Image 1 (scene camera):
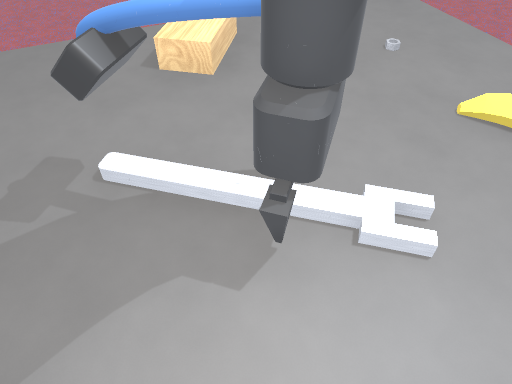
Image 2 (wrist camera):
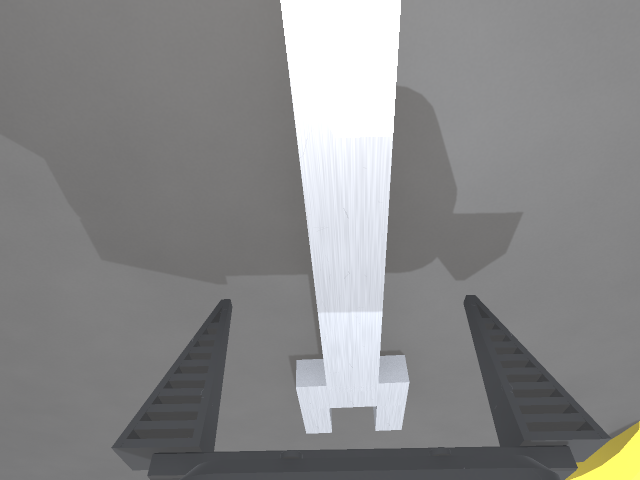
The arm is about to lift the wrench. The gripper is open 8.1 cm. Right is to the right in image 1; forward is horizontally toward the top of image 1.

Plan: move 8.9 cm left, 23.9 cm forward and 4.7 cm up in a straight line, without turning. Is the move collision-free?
Yes
